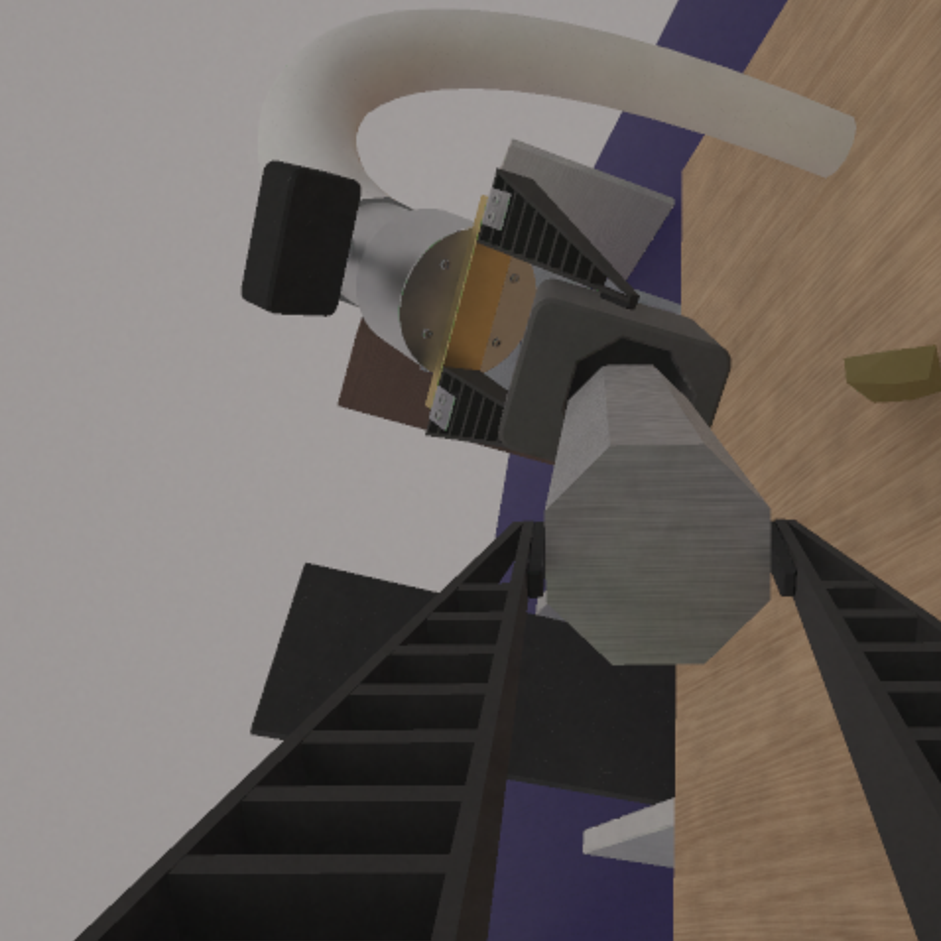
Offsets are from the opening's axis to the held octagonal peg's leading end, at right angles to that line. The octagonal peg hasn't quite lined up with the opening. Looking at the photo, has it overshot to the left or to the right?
It has overshot to the left.
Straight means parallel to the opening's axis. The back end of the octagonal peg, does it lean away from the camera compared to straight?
No
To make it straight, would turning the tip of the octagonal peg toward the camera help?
Yes
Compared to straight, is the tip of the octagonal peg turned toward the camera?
No
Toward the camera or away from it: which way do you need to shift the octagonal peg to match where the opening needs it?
Away
